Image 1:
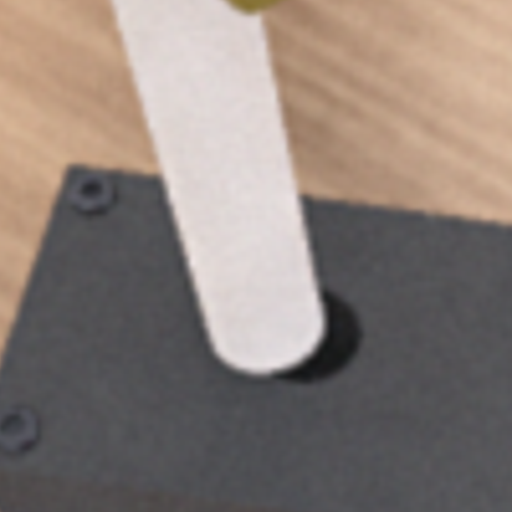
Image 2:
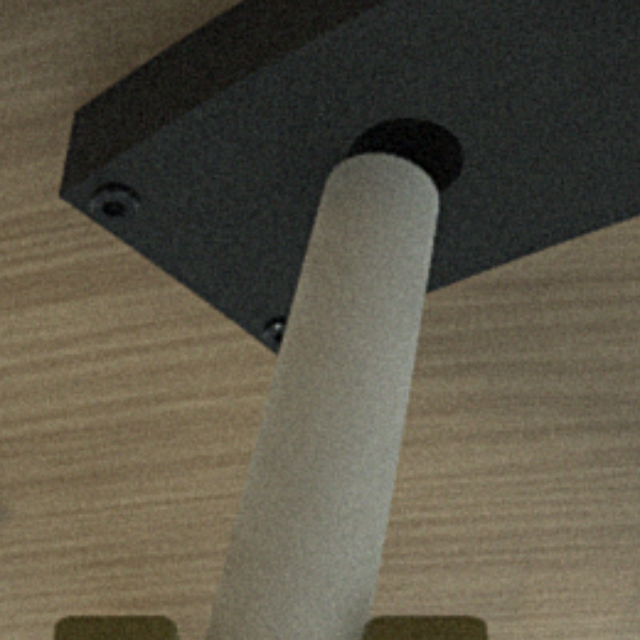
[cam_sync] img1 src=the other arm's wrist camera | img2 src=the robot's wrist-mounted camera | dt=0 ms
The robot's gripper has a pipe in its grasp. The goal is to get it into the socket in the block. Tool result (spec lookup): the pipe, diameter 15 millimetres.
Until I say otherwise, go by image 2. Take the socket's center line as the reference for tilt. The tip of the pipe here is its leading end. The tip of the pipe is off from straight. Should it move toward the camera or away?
toward
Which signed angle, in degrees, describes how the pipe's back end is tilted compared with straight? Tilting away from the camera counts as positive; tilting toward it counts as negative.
-6.7°
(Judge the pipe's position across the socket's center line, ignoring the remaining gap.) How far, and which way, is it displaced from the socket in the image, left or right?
3.7 mm left
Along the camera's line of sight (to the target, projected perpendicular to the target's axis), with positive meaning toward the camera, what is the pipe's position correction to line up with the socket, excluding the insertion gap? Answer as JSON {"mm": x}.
{"mm": 3.7}
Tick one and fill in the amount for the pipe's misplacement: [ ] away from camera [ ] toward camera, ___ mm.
Away from camera, 3.7 mm
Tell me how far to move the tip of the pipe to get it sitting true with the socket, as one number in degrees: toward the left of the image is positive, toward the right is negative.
10.6°
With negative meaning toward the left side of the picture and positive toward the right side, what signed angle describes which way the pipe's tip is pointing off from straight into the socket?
+10.6°
